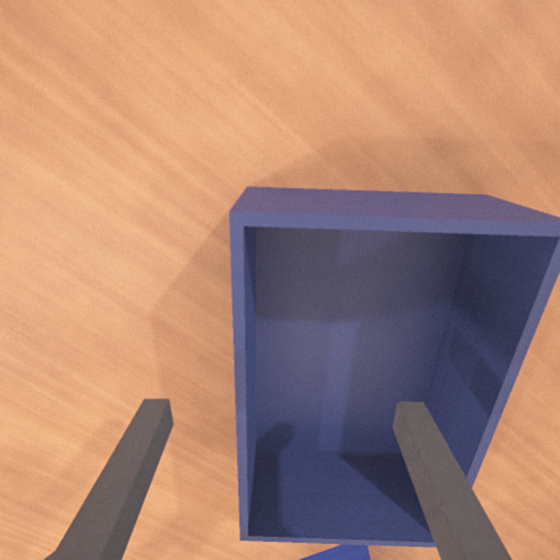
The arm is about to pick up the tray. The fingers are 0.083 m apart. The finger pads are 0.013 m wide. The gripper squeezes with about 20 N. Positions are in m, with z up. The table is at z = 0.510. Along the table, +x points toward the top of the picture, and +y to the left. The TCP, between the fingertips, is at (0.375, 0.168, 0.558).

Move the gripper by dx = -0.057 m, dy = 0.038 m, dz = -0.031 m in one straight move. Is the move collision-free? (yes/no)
yes
